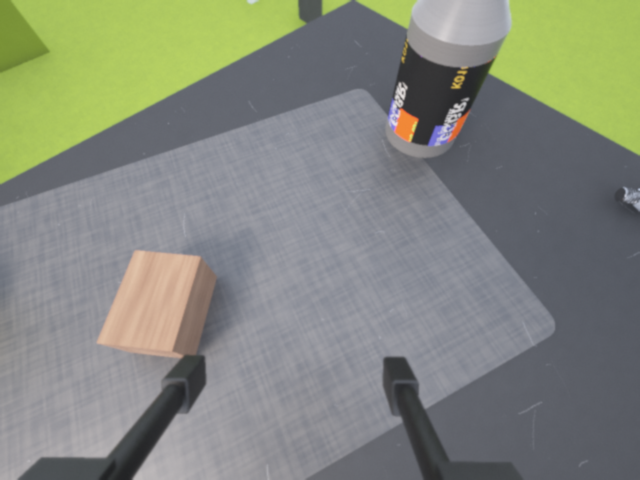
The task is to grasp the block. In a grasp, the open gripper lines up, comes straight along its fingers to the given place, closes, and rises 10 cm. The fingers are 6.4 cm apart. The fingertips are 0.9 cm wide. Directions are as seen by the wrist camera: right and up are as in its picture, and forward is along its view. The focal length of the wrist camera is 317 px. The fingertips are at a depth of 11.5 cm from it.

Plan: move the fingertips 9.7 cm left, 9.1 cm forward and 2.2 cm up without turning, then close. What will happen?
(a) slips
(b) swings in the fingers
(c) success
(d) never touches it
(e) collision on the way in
c

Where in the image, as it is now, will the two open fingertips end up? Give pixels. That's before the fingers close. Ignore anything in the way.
(108, 278) and (206, 279)

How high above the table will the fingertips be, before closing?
2.6 cm
